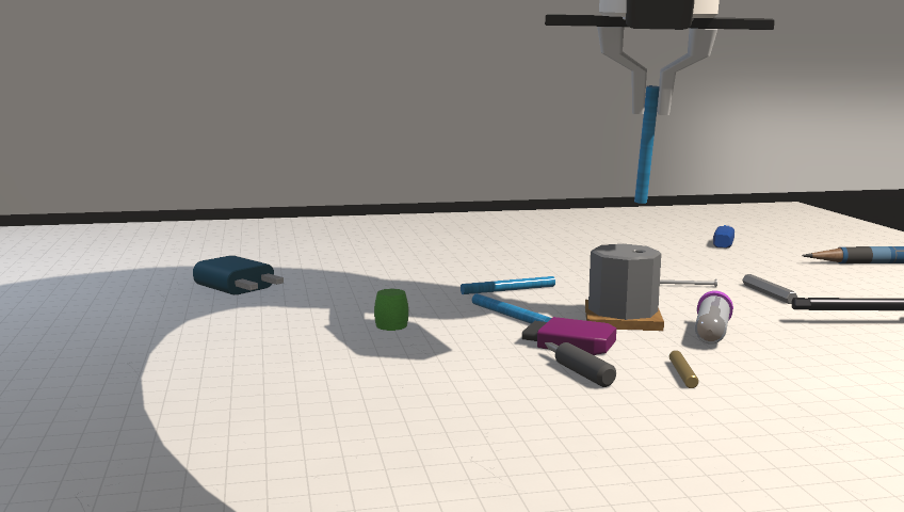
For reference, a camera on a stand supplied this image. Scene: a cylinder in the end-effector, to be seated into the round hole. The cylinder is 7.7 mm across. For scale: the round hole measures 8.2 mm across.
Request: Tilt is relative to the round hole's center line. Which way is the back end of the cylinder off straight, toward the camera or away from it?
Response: Toward the camera, by 7.1°.
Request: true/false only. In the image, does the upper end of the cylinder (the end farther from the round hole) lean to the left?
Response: false
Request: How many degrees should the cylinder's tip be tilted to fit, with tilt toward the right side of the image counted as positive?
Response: 3.1°
